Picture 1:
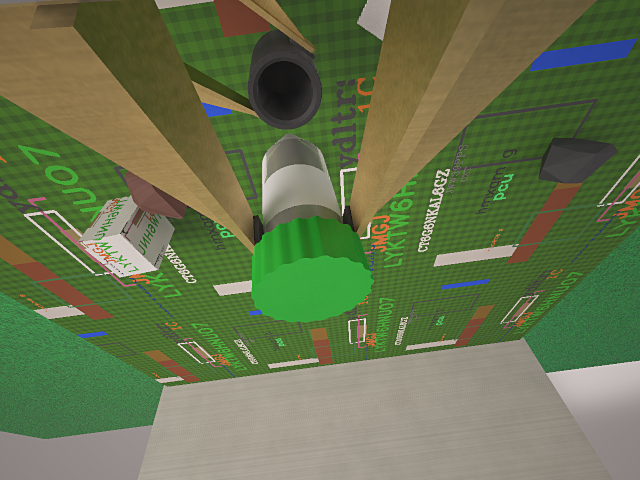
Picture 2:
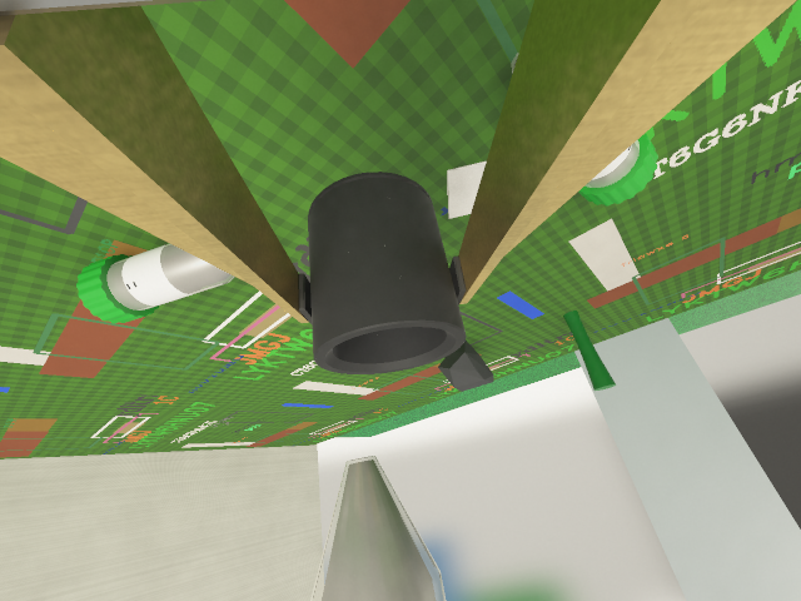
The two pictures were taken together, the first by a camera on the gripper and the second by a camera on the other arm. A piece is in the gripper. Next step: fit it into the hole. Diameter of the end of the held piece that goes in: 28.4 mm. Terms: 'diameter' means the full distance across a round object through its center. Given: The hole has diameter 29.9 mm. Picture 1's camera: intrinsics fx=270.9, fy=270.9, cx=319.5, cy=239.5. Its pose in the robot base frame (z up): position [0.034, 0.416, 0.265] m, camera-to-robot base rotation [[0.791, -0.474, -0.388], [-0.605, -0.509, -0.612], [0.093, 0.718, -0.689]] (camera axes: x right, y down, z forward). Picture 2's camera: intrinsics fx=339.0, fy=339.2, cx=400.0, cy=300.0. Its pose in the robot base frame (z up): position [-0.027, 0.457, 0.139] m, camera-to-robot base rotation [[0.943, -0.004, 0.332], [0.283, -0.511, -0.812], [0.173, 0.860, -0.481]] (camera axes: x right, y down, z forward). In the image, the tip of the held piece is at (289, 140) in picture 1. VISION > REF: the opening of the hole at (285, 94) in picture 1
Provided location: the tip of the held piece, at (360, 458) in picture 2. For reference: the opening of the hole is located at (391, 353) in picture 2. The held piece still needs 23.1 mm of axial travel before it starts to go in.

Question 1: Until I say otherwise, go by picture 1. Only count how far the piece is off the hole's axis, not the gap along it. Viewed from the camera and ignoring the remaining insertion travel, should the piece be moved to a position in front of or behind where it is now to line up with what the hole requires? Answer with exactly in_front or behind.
in_front

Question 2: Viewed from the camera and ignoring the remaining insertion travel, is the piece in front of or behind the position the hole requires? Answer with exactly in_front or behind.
behind

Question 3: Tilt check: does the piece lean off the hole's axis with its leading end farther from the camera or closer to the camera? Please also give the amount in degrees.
farther, 1°

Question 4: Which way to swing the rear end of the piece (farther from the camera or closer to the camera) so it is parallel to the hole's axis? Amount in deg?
farther, 1°

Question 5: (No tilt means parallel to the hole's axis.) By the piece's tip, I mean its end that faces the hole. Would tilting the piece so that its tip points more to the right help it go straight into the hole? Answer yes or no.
yes
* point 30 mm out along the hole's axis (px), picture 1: (288, 120)
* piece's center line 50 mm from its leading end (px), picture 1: (299, 202)
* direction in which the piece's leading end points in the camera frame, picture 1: [-0.15, -0.74, 0.66]
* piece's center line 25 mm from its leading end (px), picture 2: (376, 583)
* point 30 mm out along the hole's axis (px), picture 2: (410, 482)
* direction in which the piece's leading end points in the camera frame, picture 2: [-0.18, -0.89, 0.42]
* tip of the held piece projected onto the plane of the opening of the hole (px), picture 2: (352, 367)
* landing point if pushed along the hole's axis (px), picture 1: (287, 119)
